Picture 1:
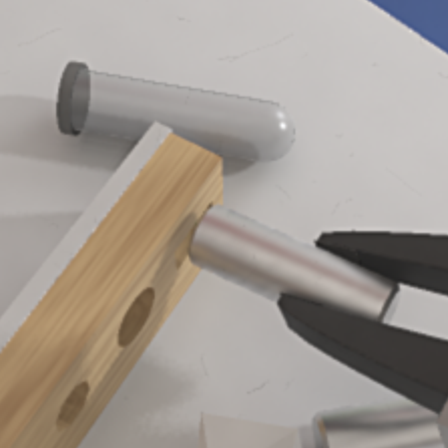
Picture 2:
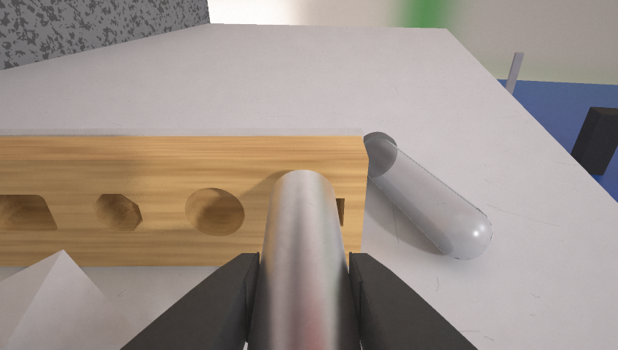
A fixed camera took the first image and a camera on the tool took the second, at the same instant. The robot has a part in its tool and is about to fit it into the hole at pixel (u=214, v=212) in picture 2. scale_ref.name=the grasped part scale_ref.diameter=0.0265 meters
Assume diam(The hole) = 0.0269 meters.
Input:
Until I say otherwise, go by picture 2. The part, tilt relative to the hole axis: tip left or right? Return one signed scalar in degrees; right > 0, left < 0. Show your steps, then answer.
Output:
Tip at (302, 196)
50 mm back along its center line: (303, 286)
If it were straight, that would be at (299, 290)
The difference has a component of 2.9 px right
At about 3.43 px/mm, that's 2.9 / 3.43 = 0.8 mm
Its back end leans asin(0.8 / 50) = 1° that way, so its tip points left
Answer: -1

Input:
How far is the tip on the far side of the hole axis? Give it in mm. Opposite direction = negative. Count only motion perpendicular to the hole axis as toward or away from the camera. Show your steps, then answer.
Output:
Picture 2: tip at (302, 196), hole at (214, 212)
Picture 1: tip at (202, 232), hole at (136, 317)
Let g be the gap along the axis, d the offset away from picture 2's camera, and s the offset to the right in picture 2
s ≈ 34.9 mm
In picture 2 it looks -18.7 mm out along the axis: 0.63 g + 0.77 d - 0.14 s = -18.7
In picture 1 it looks 7.2 mm out along the axis: 0.95 g + 0.25 d + 0.19 s = 7.2
Solving: g = 6.8 mm, d = -23.5 mm
Answer: -23.5

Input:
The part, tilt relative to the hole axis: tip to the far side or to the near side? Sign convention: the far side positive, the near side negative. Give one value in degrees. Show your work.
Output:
Tip at (302, 196)
50 mm back along its center line: (303, 286)
If it were straight, that would be at (299, 290)
The difference has a component of 5.0 px to the near side
At about 2.52 px/mm, that's 5.0 / 2.52 = 2.0 mm
Its back end leans asin(2.0 / 50) = 2° that way, so its tip points to the far side
Answer: 2
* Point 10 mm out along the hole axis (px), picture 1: (157, 328)
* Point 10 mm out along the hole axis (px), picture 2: (209, 226)
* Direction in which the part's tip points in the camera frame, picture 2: [-0.03, -0.47, 0.88]
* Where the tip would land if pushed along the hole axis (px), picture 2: (303, 187)
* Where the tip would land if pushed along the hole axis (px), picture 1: (187, 225)

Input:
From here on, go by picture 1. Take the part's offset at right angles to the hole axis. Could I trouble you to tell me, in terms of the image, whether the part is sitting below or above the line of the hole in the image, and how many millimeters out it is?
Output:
Above, 42.0 mm
